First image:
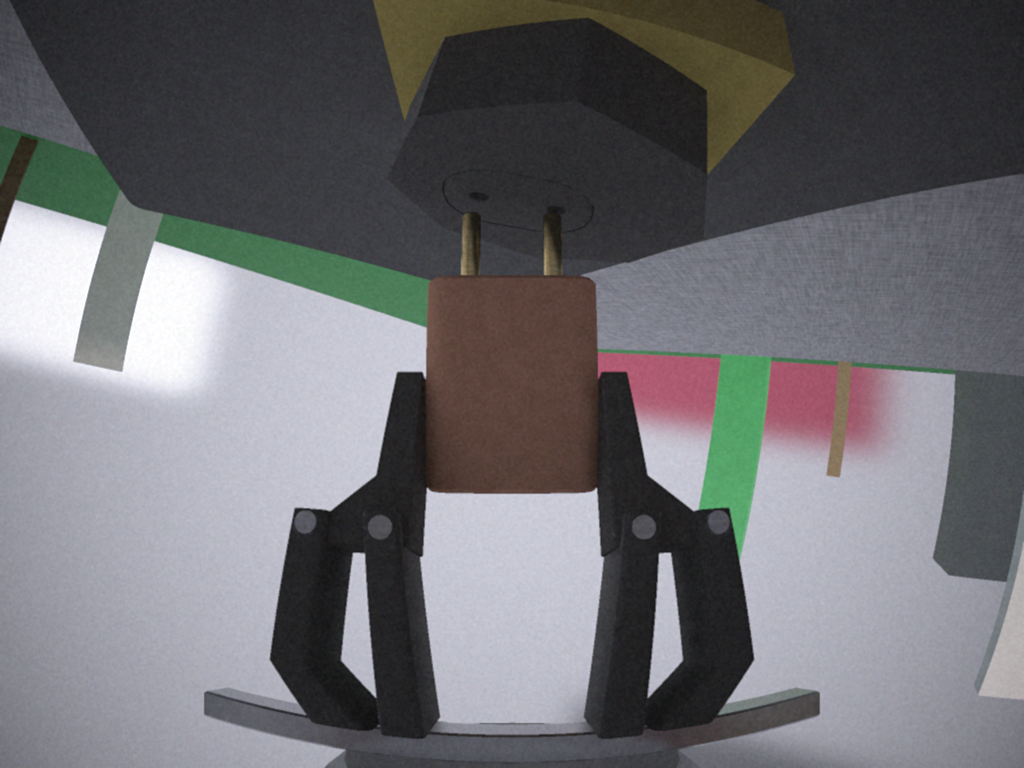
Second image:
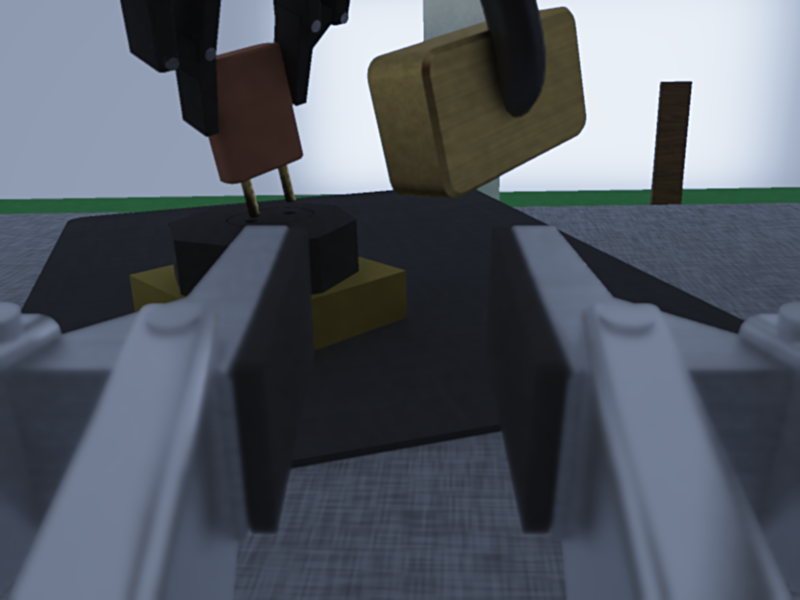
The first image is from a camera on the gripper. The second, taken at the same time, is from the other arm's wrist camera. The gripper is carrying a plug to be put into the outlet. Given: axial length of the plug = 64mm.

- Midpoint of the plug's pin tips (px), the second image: [273, 208]
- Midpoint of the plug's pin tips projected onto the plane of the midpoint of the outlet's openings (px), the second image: [273, 216]
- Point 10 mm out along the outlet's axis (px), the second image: [268, 193]
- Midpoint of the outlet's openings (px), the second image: [270, 216]
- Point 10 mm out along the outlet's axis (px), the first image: [510, 241]
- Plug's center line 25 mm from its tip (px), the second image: [258, 150]
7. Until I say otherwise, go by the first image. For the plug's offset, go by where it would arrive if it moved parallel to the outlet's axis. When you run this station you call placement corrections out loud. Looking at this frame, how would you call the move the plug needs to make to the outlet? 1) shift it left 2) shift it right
2
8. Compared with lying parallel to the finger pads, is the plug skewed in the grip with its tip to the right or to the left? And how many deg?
0 degrees
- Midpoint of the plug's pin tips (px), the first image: [511, 214]
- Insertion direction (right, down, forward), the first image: [0.17, -0.98, 0.08]
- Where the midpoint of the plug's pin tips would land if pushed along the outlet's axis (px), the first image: [514, 201]
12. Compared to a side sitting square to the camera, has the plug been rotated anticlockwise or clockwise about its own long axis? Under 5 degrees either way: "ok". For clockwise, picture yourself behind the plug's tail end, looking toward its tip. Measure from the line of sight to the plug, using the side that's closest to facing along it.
ok
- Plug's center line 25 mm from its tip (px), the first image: [511, 316]
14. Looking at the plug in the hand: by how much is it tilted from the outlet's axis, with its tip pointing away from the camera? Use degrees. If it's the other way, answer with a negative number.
0
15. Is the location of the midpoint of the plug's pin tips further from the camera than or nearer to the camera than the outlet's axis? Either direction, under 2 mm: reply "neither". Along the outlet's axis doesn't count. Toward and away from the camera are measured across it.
neither
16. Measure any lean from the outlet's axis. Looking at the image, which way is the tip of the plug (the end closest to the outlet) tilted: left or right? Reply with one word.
left
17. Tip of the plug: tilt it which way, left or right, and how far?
10° to the right
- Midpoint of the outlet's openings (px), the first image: [517, 204]
